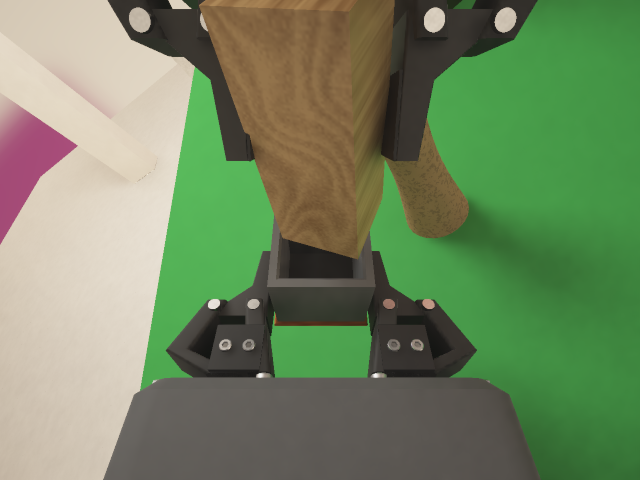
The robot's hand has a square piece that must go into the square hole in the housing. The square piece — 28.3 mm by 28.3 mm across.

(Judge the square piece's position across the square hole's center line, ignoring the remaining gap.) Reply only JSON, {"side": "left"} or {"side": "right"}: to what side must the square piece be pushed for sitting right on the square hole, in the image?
{"side": "left"}
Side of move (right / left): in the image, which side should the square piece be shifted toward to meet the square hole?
Left
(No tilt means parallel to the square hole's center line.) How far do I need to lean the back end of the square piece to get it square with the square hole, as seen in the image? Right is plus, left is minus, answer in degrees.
7°
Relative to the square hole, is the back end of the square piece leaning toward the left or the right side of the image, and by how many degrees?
Toward the left side, 7 degrees
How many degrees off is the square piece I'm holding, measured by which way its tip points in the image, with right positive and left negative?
7°
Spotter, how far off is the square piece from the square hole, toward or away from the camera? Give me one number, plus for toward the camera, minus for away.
-1.3 mm
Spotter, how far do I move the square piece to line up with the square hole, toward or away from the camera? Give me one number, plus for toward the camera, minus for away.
+1.3 mm
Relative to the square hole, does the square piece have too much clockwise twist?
Yes.
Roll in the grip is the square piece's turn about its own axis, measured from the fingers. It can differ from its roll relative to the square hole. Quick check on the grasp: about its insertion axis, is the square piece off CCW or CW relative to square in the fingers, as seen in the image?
CW
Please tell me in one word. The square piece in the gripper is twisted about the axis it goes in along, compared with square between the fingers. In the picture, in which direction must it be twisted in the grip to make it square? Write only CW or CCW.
CCW
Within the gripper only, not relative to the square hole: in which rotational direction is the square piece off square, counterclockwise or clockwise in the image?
Clockwise
